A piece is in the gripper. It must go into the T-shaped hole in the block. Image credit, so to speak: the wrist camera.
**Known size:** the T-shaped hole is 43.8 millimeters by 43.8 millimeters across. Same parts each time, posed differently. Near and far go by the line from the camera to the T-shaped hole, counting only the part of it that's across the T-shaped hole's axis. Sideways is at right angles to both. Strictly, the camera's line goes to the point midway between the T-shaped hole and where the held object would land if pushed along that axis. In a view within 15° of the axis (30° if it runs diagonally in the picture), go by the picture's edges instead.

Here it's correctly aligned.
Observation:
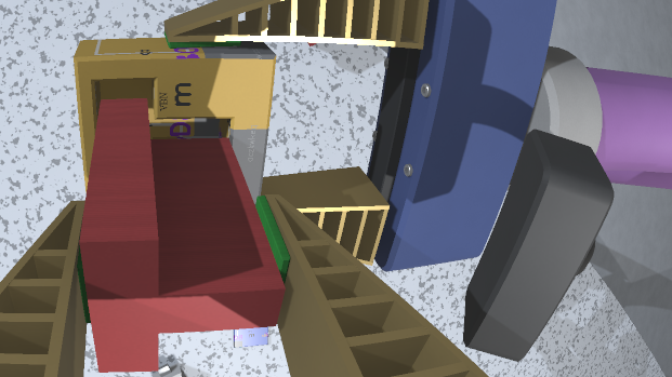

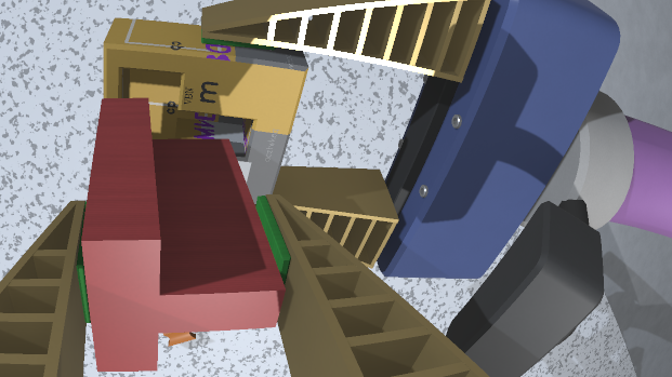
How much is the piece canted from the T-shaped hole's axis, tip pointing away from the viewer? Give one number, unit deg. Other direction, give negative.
10.8

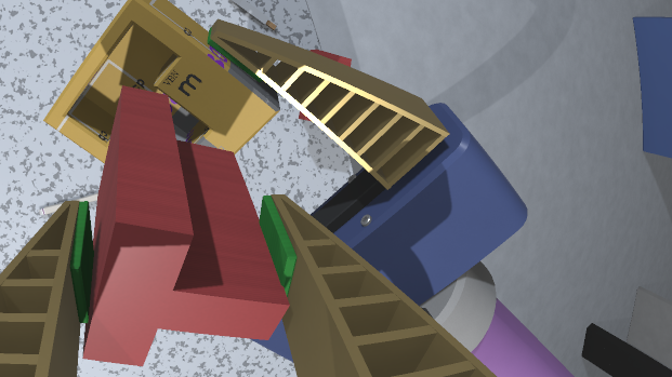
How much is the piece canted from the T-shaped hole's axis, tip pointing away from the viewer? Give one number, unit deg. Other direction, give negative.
5.1

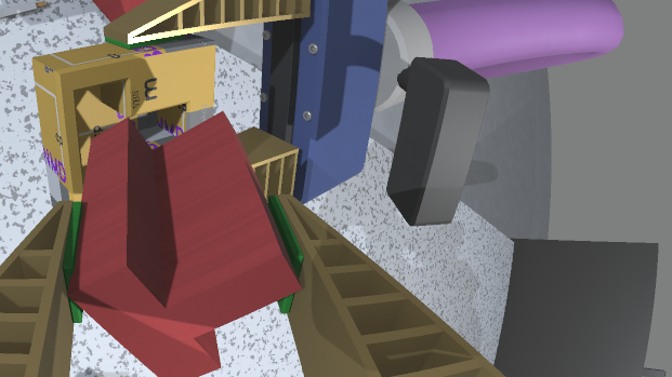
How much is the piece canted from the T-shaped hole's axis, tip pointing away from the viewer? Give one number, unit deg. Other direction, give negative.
23.2
